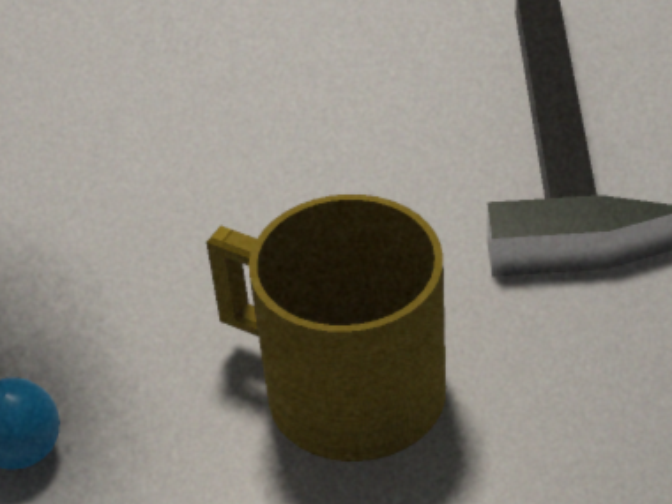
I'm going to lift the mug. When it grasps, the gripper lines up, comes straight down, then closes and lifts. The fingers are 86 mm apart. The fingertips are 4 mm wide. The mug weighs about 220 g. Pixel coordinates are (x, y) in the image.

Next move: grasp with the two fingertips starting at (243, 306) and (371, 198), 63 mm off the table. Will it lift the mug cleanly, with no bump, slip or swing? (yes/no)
yes
